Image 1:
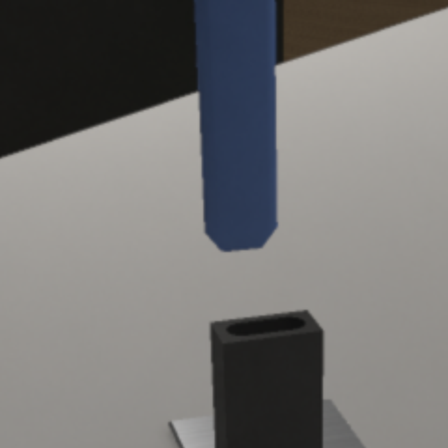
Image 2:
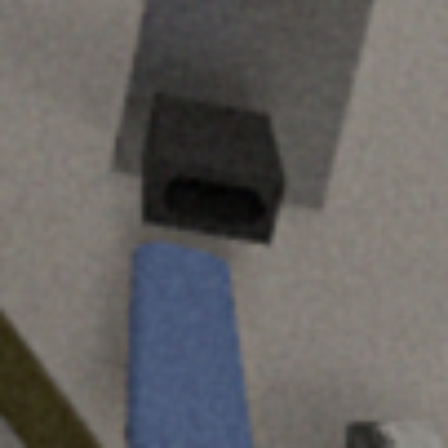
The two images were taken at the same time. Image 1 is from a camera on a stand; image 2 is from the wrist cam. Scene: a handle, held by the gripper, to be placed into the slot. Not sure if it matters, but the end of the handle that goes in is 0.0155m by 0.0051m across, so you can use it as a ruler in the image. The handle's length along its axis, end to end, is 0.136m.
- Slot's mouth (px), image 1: [266, 326]
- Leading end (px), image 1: [241, 247]
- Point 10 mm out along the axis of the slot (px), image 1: [265, 282]
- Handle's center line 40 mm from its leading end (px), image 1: [236, 49]
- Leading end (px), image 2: [180, 255]
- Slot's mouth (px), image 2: [214, 202]
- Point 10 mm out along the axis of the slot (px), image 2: [216, 224]
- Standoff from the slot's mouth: 19 mm
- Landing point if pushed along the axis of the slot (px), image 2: [178, 209]
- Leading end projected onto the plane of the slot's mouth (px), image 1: [243, 333]
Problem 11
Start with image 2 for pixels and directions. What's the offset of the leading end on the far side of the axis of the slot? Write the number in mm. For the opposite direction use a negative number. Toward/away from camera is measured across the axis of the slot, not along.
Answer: 1
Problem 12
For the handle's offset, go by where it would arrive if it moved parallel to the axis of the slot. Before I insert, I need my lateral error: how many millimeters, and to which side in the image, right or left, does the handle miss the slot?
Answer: 6 mm, left
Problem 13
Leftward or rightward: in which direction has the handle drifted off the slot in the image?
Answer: Leftward
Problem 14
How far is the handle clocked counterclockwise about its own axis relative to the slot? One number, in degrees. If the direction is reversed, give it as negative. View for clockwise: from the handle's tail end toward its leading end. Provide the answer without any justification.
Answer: -2
